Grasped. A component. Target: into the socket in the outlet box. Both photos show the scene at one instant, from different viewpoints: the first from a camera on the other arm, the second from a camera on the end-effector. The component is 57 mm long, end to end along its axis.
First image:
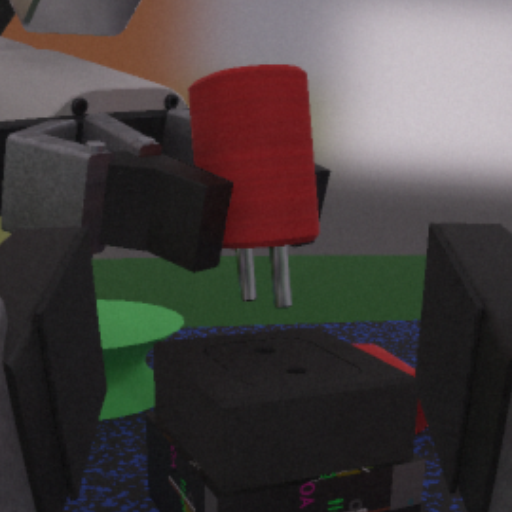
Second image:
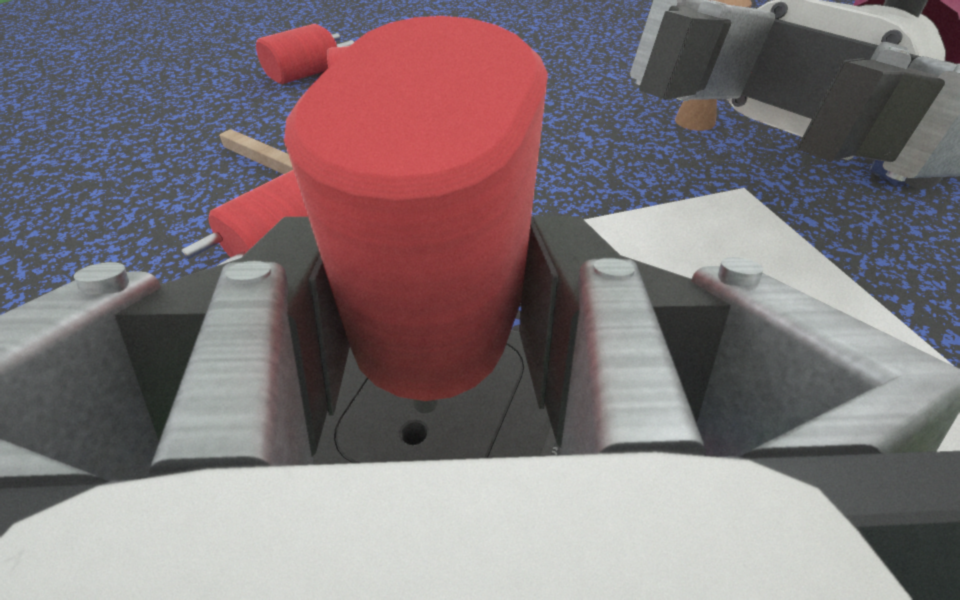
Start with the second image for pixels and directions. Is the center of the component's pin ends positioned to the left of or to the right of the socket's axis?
Right
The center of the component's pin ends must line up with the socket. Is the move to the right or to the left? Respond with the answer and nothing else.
Left
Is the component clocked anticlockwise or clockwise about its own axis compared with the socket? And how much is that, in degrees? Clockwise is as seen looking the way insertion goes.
3° anticlockwise
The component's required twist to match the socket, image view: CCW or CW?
CW
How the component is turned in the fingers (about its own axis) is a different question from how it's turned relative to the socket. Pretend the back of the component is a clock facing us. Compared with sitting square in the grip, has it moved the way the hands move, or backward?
It has moved the way the hands move, 22°.
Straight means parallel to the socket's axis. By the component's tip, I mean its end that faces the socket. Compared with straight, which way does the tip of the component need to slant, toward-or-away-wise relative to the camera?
Toward the camera
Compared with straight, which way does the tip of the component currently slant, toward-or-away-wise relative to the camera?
Away from the camera
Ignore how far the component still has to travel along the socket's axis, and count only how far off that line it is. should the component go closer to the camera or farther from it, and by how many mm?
farther from the camera, 2.9 mm
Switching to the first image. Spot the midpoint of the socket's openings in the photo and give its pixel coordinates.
(279, 359)
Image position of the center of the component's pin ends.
(265, 303)
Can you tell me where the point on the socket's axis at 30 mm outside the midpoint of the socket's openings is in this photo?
(283, 243)
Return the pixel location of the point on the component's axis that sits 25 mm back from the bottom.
(256, 204)
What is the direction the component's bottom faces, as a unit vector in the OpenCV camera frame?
[0.08, 0.98, 0.20]
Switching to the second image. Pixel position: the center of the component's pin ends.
(444, 361)
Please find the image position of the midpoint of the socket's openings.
(433, 396)
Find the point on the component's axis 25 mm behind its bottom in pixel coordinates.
(437, 275)
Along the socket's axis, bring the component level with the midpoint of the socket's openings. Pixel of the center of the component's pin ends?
(448, 405)
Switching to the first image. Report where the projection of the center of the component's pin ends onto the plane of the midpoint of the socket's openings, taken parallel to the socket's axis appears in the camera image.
(263, 360)
